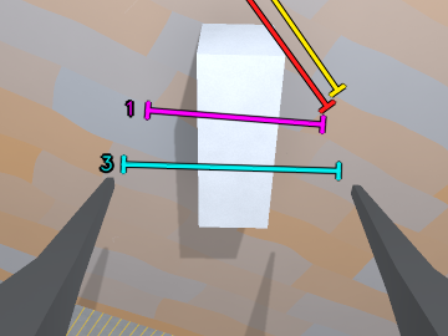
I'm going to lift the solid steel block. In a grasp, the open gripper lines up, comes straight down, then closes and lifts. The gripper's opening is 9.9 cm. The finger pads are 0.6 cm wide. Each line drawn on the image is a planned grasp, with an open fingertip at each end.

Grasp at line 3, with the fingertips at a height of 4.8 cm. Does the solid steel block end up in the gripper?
No
